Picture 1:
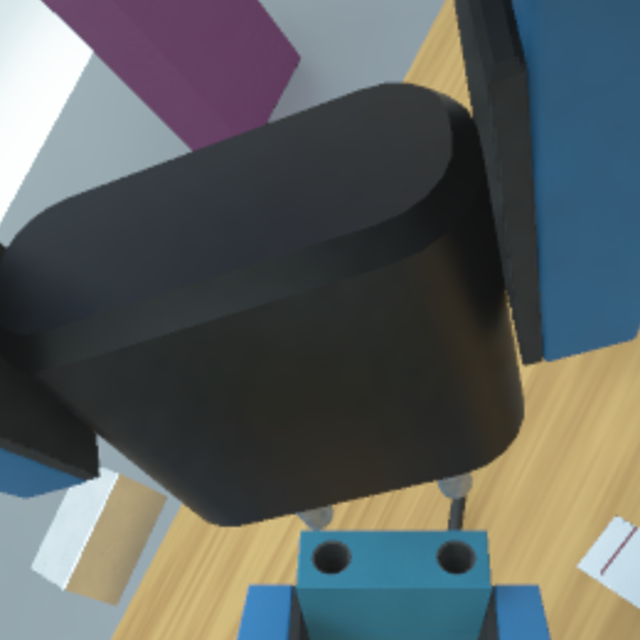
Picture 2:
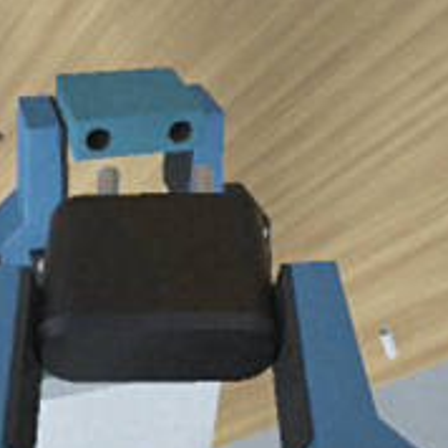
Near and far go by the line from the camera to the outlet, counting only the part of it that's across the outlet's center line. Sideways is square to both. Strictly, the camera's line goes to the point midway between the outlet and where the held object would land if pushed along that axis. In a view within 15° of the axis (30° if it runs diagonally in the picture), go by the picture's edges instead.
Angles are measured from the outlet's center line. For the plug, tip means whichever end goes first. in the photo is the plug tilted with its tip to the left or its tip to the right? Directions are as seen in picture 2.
right
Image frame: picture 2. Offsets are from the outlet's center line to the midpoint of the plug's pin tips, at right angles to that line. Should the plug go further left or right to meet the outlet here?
right
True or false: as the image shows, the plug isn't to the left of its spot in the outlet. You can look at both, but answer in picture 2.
False
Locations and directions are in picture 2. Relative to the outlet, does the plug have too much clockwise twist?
No.
